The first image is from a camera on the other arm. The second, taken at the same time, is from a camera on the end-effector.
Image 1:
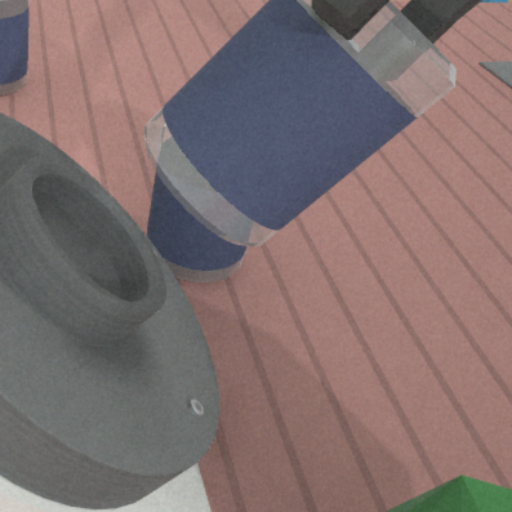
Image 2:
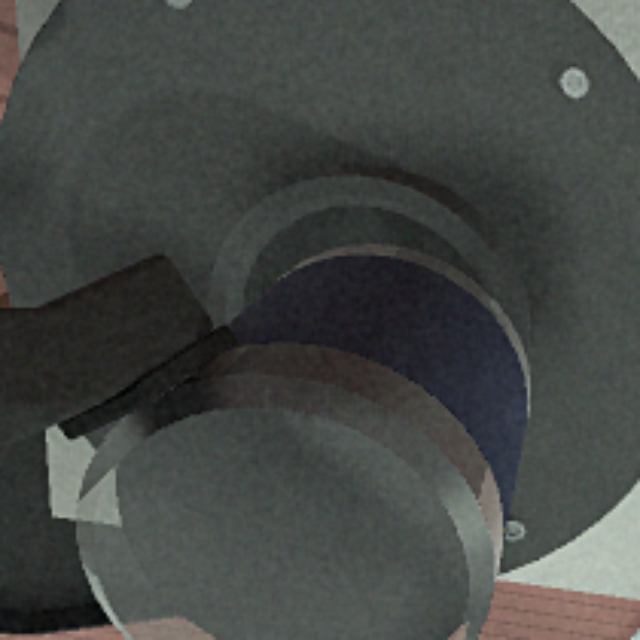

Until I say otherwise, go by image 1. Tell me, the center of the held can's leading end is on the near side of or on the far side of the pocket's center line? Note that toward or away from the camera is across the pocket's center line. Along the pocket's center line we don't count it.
near side
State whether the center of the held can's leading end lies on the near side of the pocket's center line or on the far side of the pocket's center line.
near side
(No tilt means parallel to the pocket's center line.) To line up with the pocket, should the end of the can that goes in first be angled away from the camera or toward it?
toward
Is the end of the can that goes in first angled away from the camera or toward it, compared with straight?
away
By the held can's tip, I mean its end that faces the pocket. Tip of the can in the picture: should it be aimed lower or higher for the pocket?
higher
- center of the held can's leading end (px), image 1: (198, 187)
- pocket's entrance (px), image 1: (97, 230)
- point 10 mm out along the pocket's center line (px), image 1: (128, 203)
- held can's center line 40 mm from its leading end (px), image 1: (355, 45)
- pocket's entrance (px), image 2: (369, 336)
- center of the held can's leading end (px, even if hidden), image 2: (394, 377)
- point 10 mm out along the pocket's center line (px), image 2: (353, 354)
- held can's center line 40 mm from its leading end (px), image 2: (313, 526)
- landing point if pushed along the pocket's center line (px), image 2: (429, 328)
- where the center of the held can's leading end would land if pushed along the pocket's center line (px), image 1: (111, 261)
